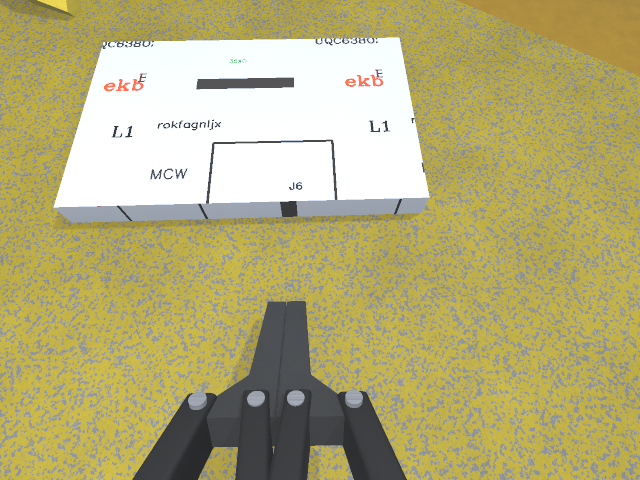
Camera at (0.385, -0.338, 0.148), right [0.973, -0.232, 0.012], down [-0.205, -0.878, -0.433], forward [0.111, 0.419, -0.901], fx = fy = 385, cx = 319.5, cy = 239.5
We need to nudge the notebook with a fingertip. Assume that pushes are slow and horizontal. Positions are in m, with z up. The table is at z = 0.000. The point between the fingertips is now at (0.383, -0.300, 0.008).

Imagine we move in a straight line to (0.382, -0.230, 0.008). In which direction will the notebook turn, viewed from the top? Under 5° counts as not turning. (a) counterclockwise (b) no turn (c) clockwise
b

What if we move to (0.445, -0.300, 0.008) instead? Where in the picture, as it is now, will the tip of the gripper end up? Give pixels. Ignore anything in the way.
(443, 278)
